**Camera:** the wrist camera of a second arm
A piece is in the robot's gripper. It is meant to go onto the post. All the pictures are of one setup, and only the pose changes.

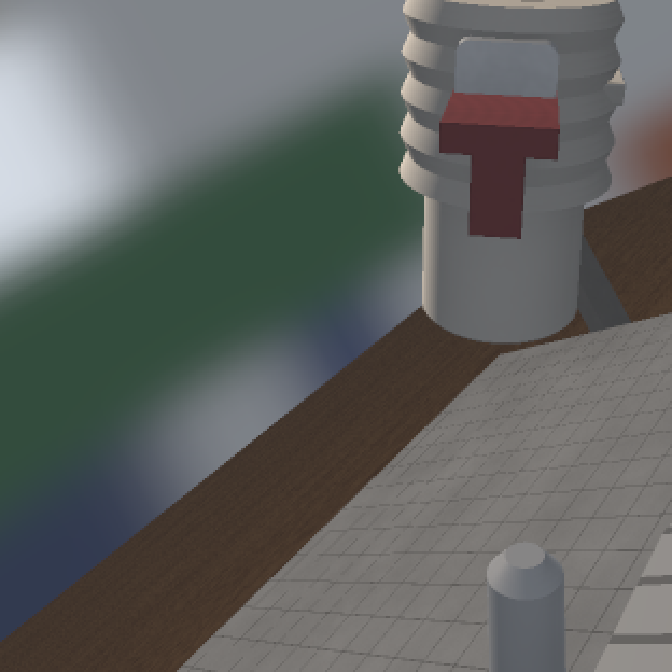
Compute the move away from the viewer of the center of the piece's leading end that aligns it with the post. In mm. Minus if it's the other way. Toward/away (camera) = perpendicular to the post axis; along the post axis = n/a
1.6
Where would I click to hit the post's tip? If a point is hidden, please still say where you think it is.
(524, 554)

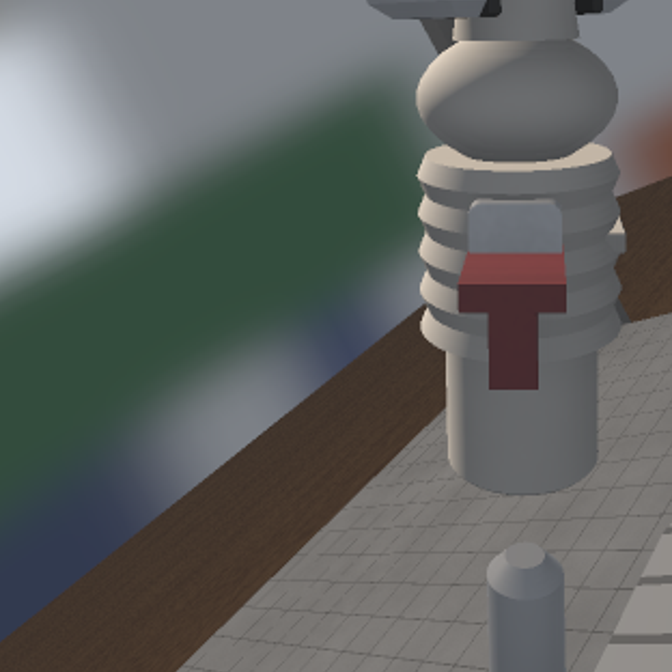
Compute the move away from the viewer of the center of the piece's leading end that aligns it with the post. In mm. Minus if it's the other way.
0.0
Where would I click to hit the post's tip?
(524, 554)

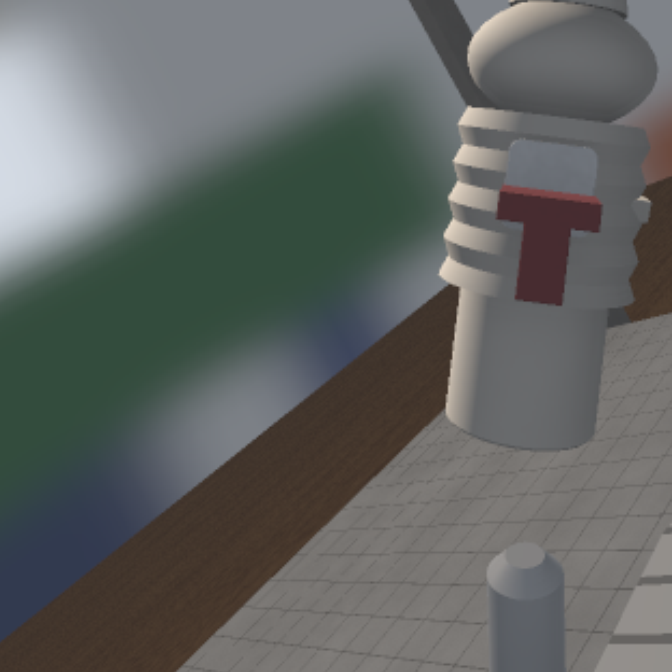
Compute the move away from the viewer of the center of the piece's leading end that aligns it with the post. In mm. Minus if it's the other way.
0.2
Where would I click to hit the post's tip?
(524, 554)

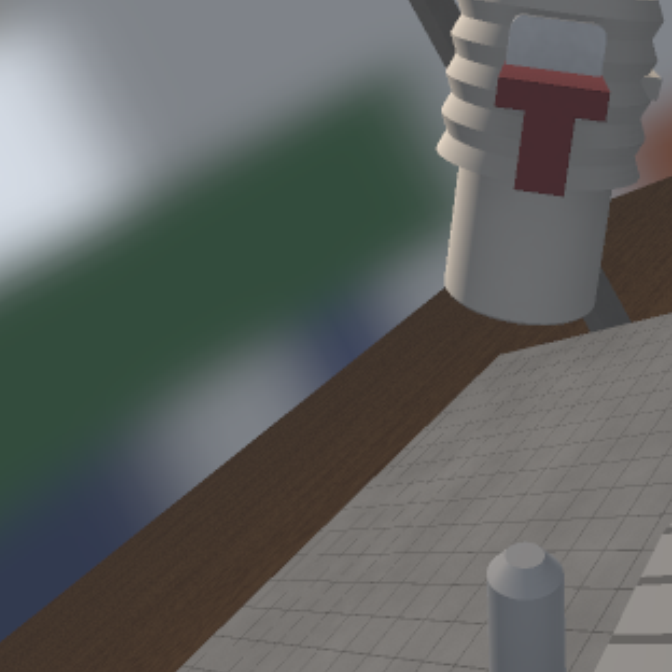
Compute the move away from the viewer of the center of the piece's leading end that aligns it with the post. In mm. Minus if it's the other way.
0.0
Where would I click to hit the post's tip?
(524, 554)

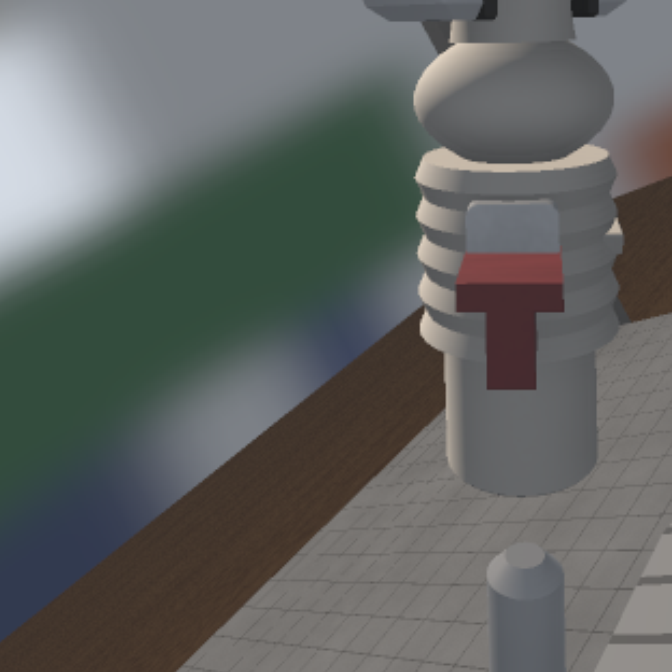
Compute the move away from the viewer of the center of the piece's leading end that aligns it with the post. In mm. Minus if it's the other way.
0.0
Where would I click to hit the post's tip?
(524, 554)

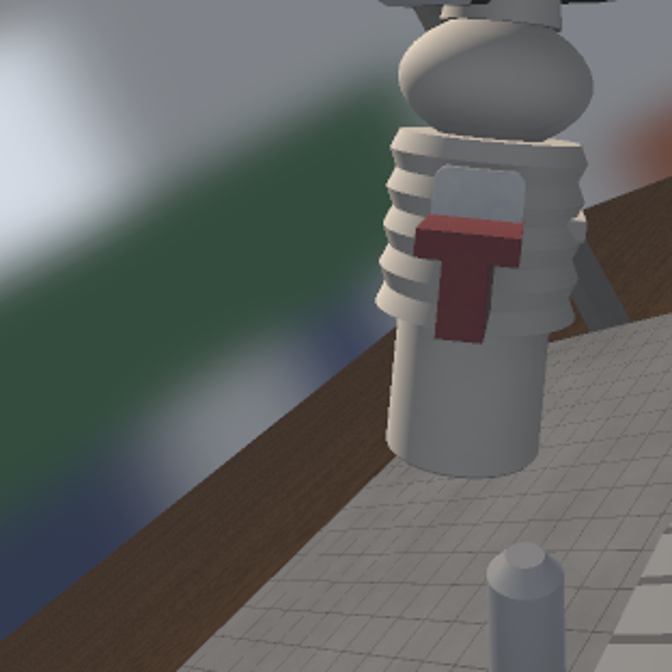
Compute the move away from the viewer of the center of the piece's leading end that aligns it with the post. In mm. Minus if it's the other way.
1.0
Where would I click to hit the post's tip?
(524, 554)

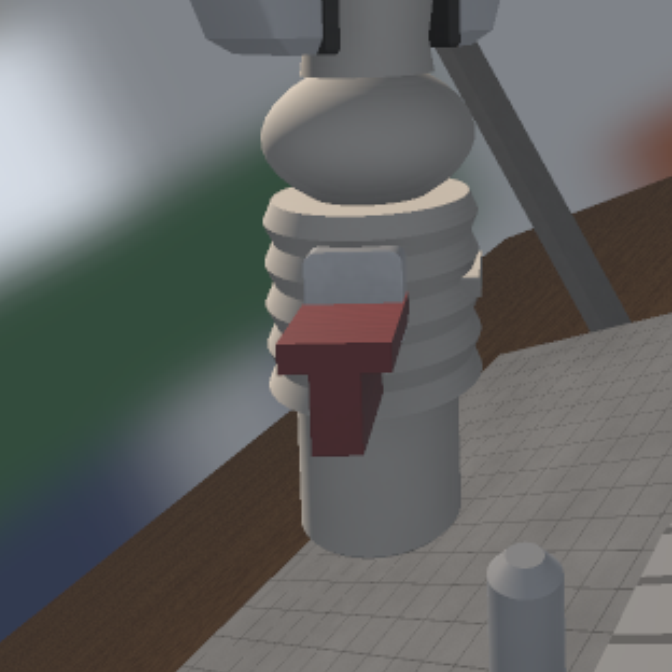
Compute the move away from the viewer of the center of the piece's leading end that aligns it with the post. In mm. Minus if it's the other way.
3.2
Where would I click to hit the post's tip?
(524, 554)

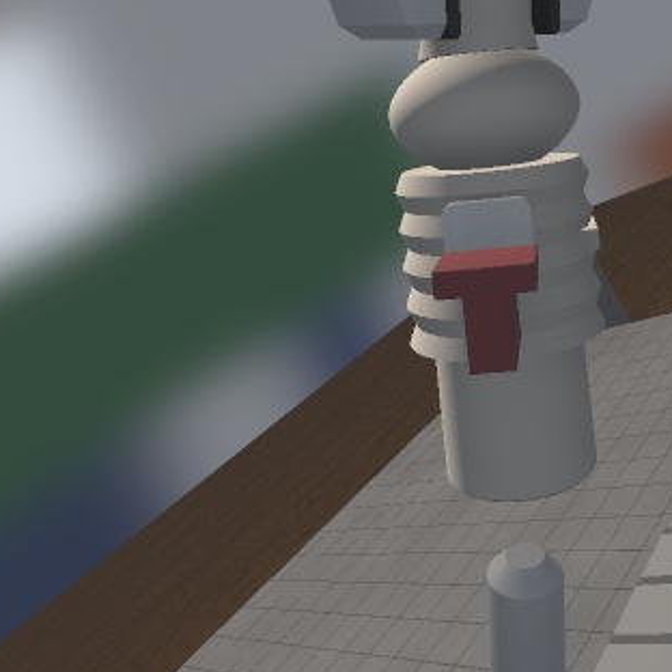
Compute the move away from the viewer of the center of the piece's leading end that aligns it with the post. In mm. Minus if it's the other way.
0.0
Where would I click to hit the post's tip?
(524, 554)
